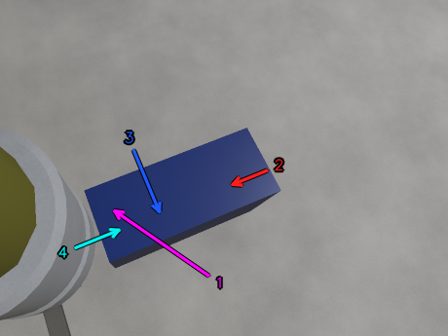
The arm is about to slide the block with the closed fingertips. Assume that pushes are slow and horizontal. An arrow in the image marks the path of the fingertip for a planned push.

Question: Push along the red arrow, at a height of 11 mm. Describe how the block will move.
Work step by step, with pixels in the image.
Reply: The push goes from (266, 170) to (232, 184).
In the image, it goes mostly left.
The center of mass is at (177, 202). Projected to the push's height, it's at (174, 208).
The push's line passes through the center of mass.
Pushing left, through the center of mass, slides it with almost no turn.
Answer: It slides along with almost no turn.
